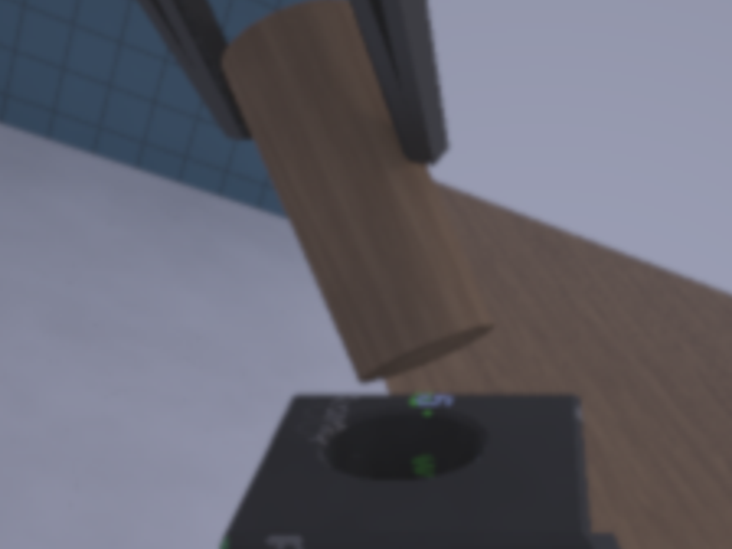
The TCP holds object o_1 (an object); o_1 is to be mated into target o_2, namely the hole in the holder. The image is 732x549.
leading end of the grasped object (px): (427, 354)
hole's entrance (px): (403, 440)
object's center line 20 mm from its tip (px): (370, 220)
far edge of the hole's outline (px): (402, 408)
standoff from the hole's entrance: 15.2 mm
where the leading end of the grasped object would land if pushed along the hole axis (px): (432, 451)
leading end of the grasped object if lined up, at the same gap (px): (396, 345)
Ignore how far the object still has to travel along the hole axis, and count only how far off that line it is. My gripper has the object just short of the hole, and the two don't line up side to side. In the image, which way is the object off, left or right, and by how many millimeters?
Right, 4.3 mm
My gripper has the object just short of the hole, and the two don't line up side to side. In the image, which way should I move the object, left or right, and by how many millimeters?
Left, 4.3 mm
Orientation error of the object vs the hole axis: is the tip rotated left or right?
right
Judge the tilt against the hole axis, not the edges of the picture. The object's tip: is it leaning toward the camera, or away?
toward
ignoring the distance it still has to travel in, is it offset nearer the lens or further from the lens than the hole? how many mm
nearer the lens, 4.2 mm
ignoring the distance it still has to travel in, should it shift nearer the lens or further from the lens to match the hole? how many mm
further from the lens, 4.2 mm
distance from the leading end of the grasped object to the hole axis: 6.0 mm
